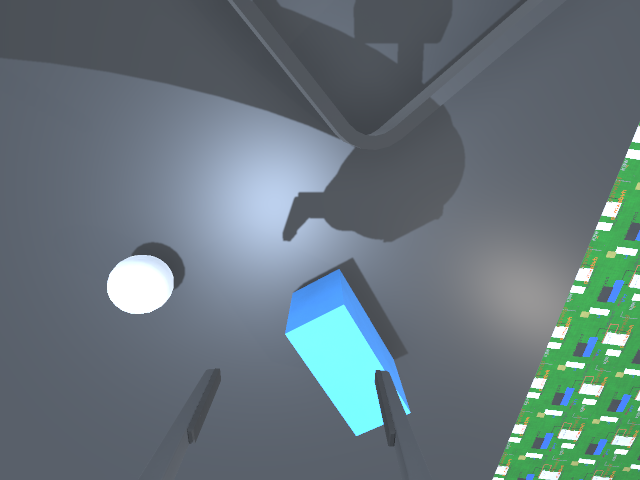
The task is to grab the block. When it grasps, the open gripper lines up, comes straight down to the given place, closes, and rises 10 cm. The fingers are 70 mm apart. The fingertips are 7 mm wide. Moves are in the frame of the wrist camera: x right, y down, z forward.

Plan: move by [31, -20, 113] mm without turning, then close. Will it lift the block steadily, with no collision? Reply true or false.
false
